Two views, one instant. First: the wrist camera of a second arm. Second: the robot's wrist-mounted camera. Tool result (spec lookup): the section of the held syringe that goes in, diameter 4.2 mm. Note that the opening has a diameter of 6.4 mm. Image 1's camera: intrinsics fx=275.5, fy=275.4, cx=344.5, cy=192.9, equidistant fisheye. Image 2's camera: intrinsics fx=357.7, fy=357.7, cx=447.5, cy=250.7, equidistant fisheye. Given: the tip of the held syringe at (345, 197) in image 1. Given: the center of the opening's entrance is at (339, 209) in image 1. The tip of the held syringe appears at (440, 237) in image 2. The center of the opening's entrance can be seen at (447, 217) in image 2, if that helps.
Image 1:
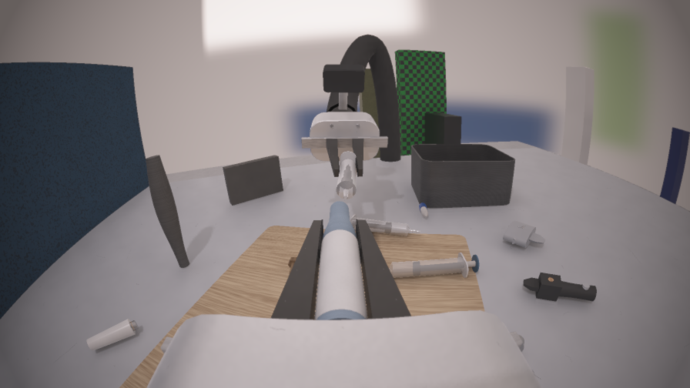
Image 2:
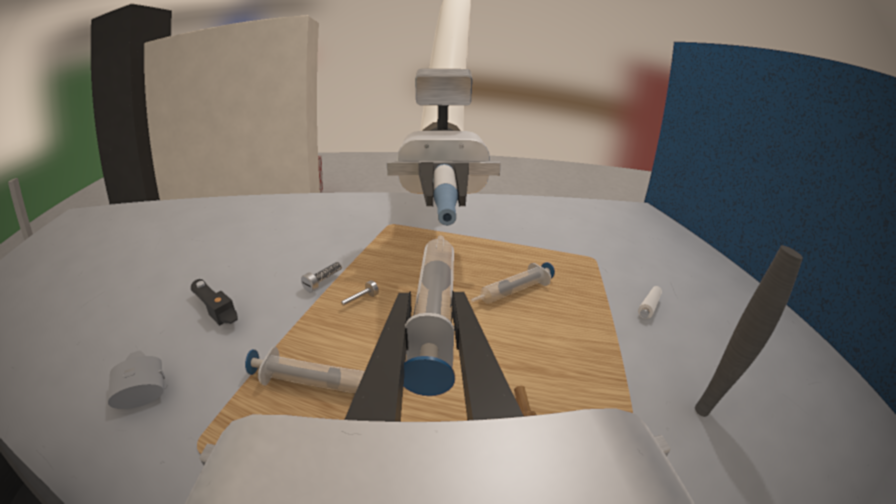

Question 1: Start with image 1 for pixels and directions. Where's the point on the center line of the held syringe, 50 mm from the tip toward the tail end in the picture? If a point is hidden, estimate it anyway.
(347, 178)
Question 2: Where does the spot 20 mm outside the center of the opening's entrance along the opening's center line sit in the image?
(339, 198)
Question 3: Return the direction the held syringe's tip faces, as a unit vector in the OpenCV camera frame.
[-0.03, 0.35, -0.94]
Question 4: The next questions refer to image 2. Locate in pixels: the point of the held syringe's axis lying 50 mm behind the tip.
(436, 283)
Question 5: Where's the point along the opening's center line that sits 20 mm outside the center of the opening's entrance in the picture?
(448, 229)
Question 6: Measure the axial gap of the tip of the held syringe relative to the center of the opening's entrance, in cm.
2.70 cm
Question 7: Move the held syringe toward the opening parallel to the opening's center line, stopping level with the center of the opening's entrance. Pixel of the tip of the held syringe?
(440, 220)
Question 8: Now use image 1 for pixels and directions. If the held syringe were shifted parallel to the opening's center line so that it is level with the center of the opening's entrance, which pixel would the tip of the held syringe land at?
(346, 212)
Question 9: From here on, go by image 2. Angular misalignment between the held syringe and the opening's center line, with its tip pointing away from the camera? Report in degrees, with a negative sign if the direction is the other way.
0
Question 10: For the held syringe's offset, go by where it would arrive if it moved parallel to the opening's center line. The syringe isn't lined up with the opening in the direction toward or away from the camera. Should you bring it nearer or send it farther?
Nearer
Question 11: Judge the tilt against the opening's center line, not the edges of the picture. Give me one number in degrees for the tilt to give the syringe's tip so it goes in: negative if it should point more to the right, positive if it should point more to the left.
+3°
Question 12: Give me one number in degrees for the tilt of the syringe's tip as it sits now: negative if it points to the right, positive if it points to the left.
-3°
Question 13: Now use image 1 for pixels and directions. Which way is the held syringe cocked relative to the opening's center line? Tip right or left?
Left
